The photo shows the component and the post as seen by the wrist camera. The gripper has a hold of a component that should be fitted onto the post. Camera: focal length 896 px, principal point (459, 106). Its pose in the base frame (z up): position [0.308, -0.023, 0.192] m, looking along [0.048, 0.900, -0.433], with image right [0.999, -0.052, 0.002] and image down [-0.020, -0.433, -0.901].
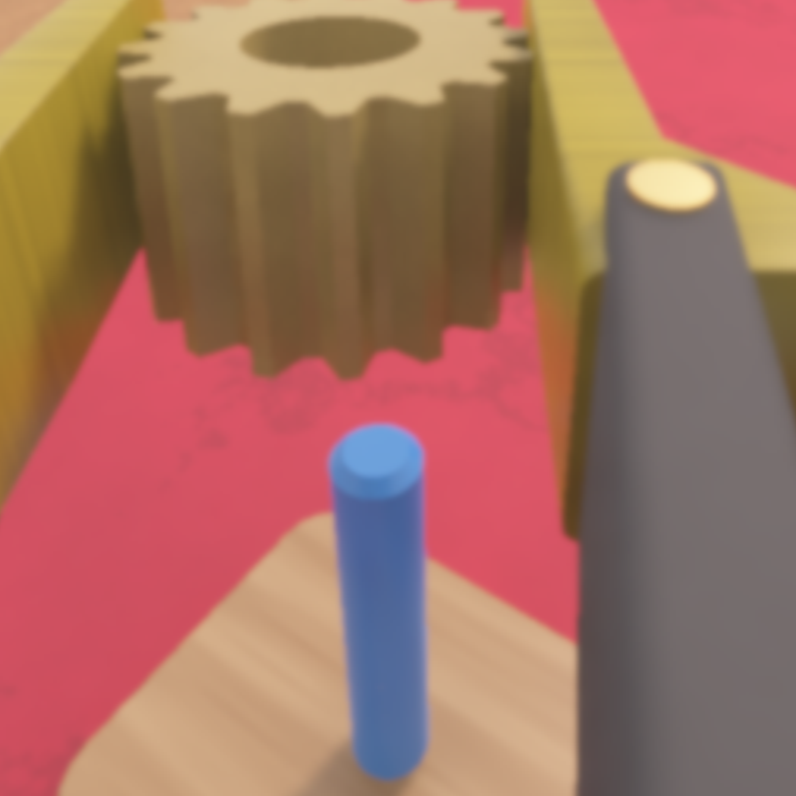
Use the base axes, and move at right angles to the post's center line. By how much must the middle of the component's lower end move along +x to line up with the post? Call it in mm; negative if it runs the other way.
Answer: 1
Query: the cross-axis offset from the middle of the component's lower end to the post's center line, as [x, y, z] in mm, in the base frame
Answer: [1.3, 17.1, 0.0]
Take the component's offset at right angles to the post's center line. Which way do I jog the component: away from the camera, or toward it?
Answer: away
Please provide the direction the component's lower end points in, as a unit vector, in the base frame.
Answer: [-0.01, -0.08, -1.00]
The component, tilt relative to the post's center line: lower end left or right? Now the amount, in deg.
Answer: Left, 1 deg
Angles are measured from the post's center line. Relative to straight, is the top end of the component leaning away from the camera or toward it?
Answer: It leans 4 degrees away from the camera.
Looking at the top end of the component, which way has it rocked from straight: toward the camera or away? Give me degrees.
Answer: Away from the camera, 4°
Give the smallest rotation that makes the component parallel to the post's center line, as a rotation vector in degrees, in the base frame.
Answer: [4, 0, 0]
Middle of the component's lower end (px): (341, 262)
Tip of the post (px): (375, 449)
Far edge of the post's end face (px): (374, 425)
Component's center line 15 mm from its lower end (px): (335, 127)
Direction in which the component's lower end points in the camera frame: [-0.01, 0.93, 0.36]
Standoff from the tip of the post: 44 mm
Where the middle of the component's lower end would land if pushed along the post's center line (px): (361, 557)
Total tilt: 4 deg
